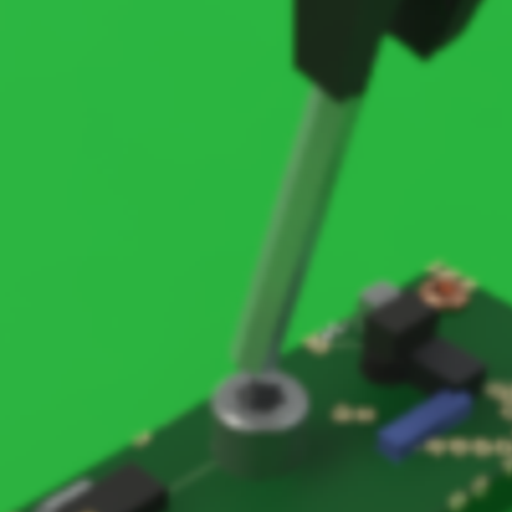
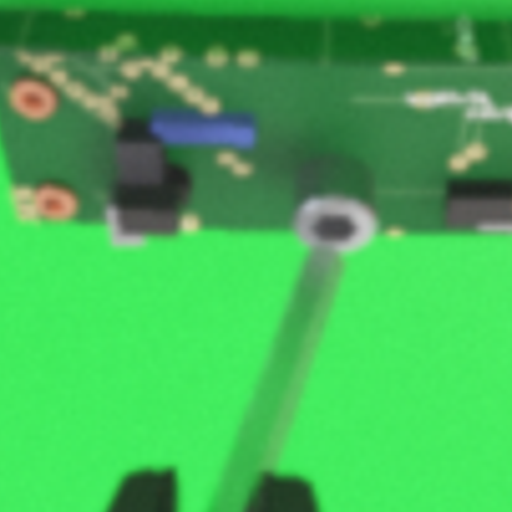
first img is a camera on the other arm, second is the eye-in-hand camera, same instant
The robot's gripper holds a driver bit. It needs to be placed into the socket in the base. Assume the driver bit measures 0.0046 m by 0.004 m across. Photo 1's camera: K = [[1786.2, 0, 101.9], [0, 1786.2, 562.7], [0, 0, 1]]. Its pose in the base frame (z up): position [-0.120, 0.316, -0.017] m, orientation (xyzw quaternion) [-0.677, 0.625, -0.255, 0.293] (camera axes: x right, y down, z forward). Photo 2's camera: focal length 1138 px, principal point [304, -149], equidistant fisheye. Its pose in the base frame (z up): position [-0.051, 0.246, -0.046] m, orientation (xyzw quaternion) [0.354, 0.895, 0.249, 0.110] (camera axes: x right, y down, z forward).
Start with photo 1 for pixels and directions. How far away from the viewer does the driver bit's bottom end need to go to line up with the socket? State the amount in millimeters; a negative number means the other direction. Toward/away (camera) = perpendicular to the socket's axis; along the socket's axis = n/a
-2.1
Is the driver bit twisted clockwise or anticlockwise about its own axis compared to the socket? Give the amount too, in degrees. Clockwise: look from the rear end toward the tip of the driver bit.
Unclear from this view: probably between 12° clockwise and 20° anticlockwise. A closer look or another angle would help.
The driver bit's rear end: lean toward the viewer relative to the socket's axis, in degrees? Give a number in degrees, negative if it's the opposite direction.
-7
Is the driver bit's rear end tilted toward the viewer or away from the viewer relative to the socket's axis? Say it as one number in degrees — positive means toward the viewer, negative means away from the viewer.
-7
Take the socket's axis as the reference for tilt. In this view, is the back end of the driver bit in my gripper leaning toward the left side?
No
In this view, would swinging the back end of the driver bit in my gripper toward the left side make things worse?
No
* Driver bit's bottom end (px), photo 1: [251, 364]
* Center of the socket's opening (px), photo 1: [260, 396]
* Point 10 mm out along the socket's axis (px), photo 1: [264, 310]
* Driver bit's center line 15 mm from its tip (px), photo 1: [296, 225]
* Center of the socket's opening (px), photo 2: [334, 228]
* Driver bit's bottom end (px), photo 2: [326, 256]
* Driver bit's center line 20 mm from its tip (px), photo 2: [273, 404]
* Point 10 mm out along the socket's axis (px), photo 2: [334, 305]
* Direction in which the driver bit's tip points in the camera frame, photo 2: [0.26, -0.43, 0.86]
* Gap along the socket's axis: 2.1 mm
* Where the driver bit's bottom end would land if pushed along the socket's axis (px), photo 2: [326, 241]
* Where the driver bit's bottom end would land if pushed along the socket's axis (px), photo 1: [250, 382]
